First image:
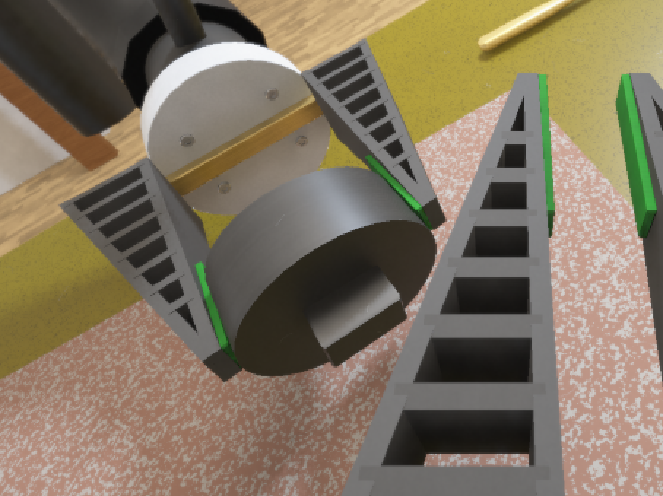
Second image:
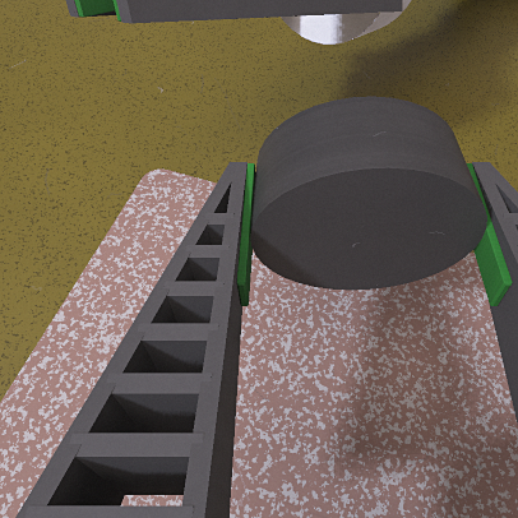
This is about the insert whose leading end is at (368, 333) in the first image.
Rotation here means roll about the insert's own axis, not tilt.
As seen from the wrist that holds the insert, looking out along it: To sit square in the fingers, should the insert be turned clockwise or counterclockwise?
clockwise
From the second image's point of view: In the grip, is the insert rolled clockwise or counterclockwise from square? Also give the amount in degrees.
6.7 deg counterclockwise
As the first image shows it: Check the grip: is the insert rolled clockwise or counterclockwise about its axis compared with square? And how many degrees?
6.7 deg clockwise
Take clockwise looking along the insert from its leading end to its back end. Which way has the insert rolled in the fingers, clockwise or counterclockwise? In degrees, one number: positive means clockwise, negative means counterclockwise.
6.7
